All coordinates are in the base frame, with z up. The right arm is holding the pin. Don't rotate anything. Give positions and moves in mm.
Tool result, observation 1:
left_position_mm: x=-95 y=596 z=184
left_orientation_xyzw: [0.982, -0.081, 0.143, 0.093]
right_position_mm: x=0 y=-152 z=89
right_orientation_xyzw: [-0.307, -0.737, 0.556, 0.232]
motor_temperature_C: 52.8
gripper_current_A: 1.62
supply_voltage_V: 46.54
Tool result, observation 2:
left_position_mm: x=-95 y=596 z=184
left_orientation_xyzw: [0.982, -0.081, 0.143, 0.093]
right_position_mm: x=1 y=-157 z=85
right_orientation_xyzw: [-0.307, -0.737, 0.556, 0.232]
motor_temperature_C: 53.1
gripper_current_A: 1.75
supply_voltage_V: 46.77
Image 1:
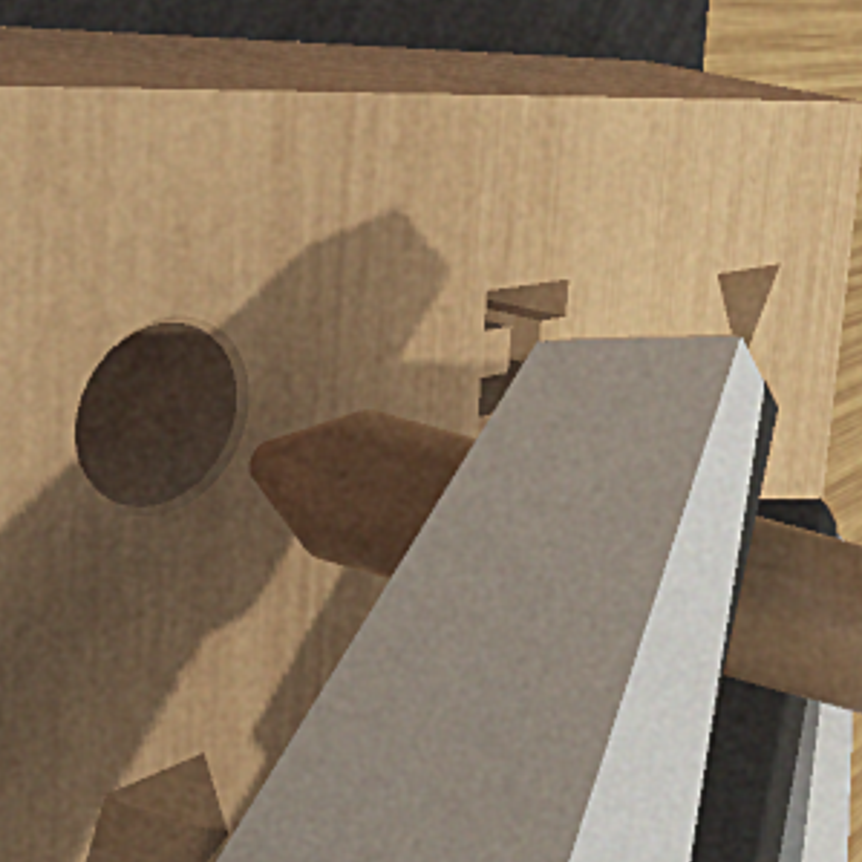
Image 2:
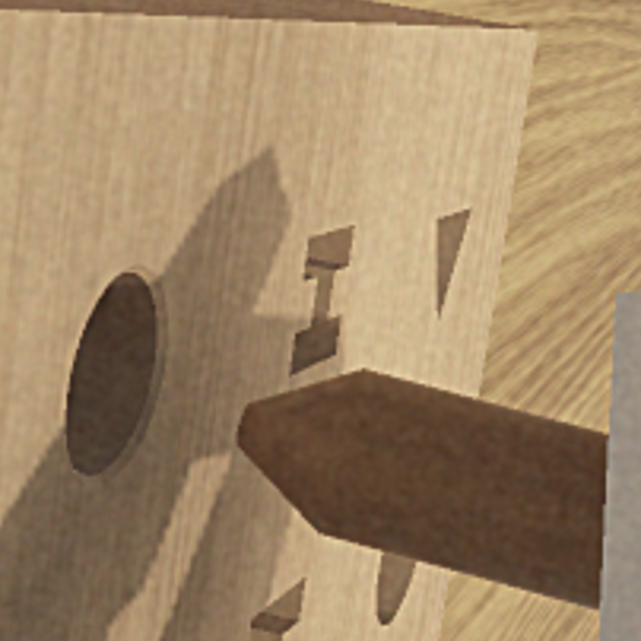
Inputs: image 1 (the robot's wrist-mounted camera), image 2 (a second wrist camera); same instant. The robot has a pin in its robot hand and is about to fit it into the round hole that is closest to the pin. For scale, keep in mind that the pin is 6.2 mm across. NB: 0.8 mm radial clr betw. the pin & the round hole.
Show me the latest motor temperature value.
53.1 C
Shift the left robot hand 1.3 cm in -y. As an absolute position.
x=-95 y=583 z=184
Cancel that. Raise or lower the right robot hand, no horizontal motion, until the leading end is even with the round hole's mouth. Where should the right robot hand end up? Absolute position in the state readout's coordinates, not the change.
x=1 y=-157 z=80
